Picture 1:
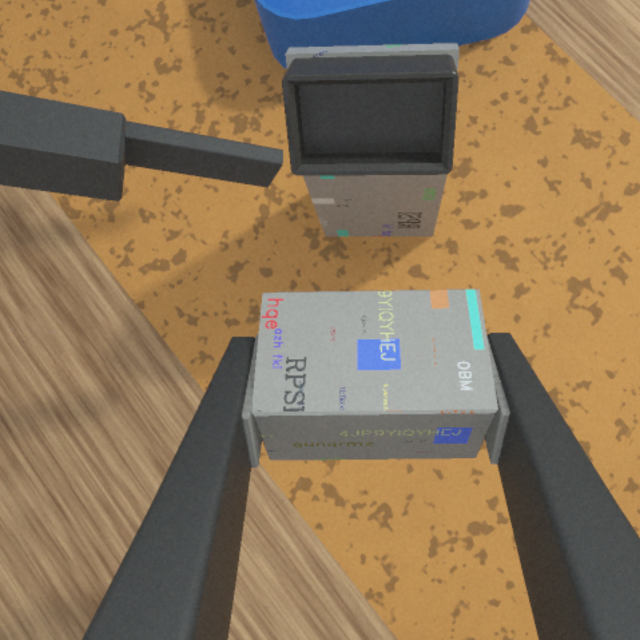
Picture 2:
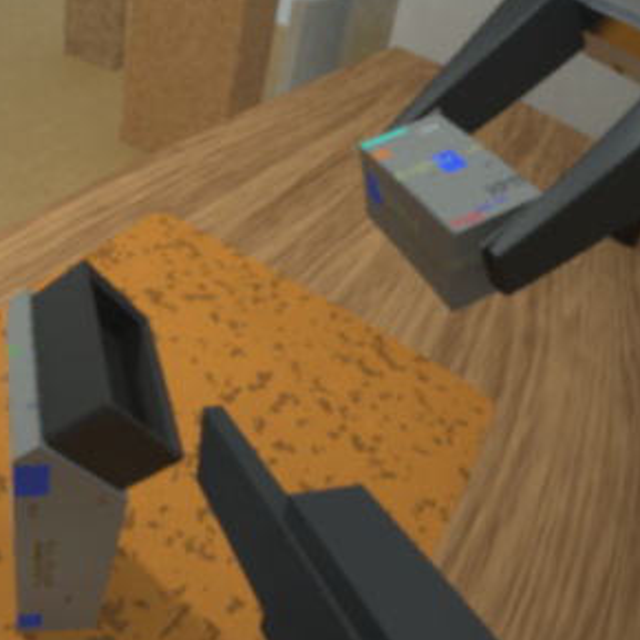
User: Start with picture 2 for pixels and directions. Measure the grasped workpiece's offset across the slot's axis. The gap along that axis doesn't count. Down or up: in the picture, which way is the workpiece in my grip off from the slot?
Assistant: down
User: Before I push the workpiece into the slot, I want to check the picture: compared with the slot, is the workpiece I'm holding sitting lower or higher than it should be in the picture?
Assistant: lower
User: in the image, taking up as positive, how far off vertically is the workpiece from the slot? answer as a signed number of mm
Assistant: -11 mm
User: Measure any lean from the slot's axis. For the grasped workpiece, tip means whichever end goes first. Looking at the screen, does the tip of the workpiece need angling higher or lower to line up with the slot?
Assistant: Lower
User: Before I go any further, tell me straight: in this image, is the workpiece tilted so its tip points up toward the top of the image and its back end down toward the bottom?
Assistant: Yes
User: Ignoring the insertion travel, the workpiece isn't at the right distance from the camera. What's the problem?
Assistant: It's too far from the camera.
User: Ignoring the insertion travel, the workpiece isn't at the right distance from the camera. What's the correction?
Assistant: Bring it closer to the camera.
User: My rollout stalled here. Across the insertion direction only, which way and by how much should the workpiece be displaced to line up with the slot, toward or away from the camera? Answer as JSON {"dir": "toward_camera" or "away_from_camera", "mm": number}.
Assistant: {"dir": "toward_camera", "mm": 15}
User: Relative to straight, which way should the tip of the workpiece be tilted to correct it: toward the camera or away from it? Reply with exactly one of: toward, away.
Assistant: away
